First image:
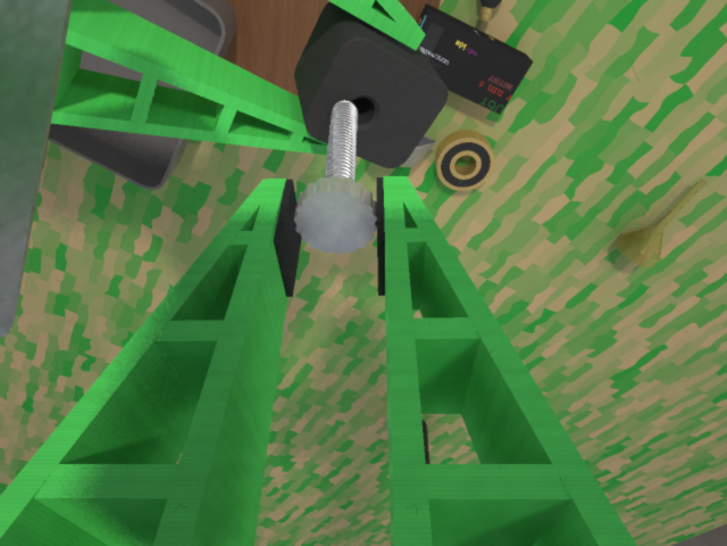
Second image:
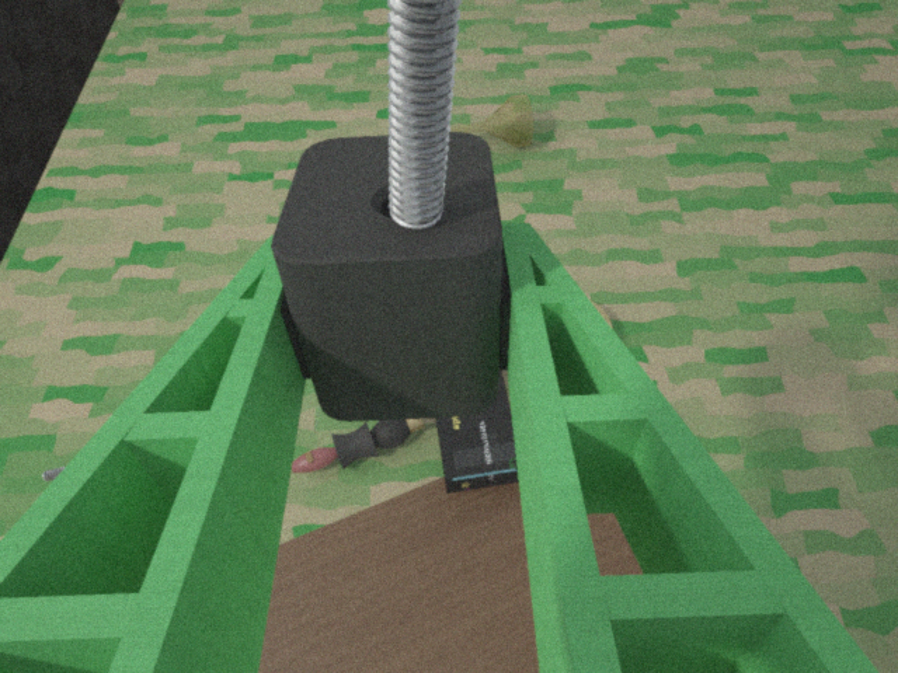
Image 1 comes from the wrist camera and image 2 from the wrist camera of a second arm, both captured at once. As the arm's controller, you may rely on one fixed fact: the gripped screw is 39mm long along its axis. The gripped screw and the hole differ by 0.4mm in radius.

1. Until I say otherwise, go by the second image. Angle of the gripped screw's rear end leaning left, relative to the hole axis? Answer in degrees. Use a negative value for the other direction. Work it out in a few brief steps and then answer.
Leading end at [416, 212]
20 mm back along its center line: [423, 30]
If it were straight, that would be at [397, 13]
The difference has a component of 23.5 px right
At about 11.71 px/mm, that's 23.5 / 11.71 = 2.0 mm
Its rear end leans asin(2.0 / 20) = 6° that way, so its leading end points left
Answer: -6
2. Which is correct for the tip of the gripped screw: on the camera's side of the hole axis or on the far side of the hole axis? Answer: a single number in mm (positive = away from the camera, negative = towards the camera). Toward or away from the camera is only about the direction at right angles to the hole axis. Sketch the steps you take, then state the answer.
The second image: leading end at [416, 212], hole at [407, 199]
The first image: leading end at [344, 112], hole at [361, 113]
Let g be the gap along the axis, d the offset away from the second image's camera, and s the offset to the right in the second image
s ≈ 0.8 mm
In the second image it looks -1.5 mm out along the axis: 0.86 g + 0.51 d = -1.5
In the first image it looks -3.5 mm across the axis (right is positive): 0.69 d - 0.73 s = -3.5
Solving: g = 0.8 mm, d = -4.2 mm
Answer: -4.2
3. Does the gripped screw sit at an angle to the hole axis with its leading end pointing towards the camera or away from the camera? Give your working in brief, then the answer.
If it were straight, the gripped screw would be seen about 58° from end-on
It's seen about 48° from end-on
Its rear end leans 58 - 48 = 10° towards the camera, so its leading end points away from the camera
Answer: away
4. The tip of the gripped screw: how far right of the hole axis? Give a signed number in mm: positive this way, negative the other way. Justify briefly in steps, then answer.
Leading end at [416, 212], hole at [407, 199]
Gap along the axis ≈ 0.7 mm
Pushed straight in, it lands at [416, 217]
Its miss has a component of 7.0 px right
Scale that way ≈ 8.74 px/mm
Offset = 7.0 / 8.74 = 0.8 mm
Answer: 0.8
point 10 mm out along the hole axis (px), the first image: [370, 135]
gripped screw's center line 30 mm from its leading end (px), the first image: [338, 191]
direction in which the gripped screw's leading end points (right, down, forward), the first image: [0.01, -0.73, 0.69]
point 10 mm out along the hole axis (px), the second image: [399, 115]
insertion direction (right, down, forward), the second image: [0.04, 0.72, 0.69]
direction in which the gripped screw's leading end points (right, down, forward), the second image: [-0.08, 0.59, 0.80]
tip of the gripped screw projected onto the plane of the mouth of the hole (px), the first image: [344, 110]
